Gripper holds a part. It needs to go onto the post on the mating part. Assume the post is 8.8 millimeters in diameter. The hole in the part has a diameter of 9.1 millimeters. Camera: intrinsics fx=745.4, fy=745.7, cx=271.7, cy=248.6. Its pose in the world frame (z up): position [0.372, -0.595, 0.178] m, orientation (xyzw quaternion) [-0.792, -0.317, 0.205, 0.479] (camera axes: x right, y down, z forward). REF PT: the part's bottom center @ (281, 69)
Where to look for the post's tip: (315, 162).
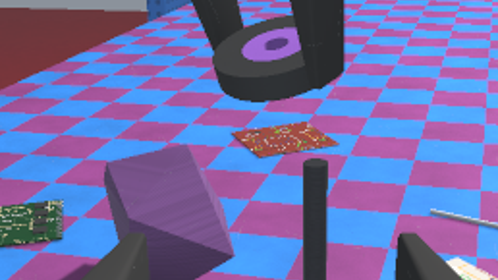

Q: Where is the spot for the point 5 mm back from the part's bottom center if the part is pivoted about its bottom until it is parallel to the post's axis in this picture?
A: (281, 54)
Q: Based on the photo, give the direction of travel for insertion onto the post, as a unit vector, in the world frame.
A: [0.00, 0.00, -1.00]
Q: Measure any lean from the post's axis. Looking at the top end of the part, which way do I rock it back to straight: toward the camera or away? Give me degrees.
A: Away from the camera, 13°
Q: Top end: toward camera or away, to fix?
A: away
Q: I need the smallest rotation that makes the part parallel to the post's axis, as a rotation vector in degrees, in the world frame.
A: [-17, 0, 0]
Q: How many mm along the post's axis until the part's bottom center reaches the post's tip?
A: 31 mm
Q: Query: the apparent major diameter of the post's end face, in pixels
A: 25
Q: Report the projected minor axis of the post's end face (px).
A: 9
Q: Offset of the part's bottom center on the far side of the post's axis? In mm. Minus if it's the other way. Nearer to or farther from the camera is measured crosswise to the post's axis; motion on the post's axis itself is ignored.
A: 10
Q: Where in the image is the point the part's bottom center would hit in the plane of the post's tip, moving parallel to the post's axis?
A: (283, 153)
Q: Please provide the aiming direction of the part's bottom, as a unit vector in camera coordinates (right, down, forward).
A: [0.22, 0.75, 0.63]
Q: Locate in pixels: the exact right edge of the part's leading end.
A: (345, 56)
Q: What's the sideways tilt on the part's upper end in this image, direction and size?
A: Left, 11°
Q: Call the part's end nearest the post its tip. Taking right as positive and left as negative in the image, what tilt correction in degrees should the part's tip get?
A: -11°
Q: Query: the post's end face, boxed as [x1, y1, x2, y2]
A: [303, 158, 327, 167]
